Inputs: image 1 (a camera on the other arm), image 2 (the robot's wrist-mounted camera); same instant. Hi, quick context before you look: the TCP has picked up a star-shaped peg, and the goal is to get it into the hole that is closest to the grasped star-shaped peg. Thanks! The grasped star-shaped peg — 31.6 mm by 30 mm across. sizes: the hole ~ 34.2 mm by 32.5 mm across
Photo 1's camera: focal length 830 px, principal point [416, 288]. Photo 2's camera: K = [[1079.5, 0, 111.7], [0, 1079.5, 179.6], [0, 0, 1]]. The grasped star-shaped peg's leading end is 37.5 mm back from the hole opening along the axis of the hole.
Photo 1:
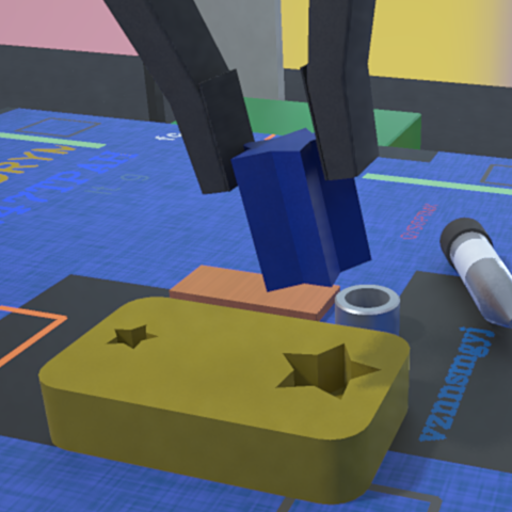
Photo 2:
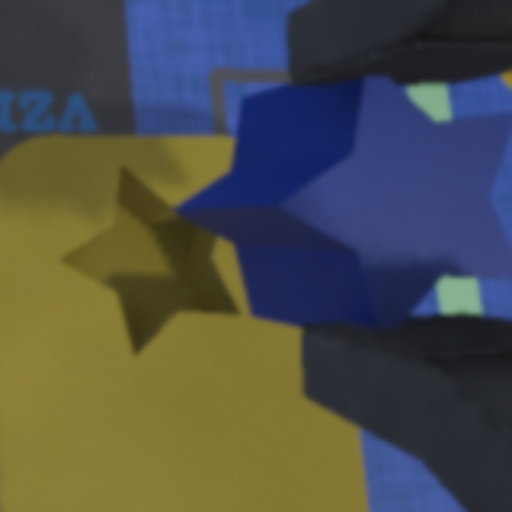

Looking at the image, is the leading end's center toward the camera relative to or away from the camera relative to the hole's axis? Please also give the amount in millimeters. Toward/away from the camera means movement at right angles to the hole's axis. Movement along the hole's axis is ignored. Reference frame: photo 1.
7.0 mm toward
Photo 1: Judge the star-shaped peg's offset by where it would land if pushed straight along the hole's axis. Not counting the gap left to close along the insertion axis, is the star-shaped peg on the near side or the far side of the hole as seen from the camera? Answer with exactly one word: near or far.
near
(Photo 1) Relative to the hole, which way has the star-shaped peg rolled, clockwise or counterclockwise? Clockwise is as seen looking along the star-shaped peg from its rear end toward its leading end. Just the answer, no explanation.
counterclockwise
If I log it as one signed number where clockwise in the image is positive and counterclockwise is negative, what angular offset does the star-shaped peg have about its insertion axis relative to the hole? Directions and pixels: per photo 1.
-2°
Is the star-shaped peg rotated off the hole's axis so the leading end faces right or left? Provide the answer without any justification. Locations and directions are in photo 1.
right
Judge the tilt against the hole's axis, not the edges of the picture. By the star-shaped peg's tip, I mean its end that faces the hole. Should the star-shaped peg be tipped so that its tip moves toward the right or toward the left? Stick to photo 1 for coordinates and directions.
Its tip should move toward the left.
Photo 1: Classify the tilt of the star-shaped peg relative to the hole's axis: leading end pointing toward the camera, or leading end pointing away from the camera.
toward
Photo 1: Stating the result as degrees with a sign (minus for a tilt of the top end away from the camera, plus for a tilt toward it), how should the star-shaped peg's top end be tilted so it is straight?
+5°
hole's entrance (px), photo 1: [325, 369]
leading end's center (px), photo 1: [315, 271]
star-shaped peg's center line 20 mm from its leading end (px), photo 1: [299, 205]
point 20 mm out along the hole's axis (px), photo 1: [324, 313]
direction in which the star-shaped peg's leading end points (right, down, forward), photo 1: [0.18, 0.91, 0.37]
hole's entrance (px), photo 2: [158, 258]
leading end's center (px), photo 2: [279, 205]
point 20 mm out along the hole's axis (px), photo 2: [194, 234]
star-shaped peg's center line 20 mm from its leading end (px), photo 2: [342, 203]
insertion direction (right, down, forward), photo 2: [-0.24, 0.25, 0.94]
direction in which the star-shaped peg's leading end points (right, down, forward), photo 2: [-0.25, 0.04, 0.97]
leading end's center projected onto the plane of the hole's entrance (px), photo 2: [197, 254]
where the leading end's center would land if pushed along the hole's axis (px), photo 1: [318, 381]
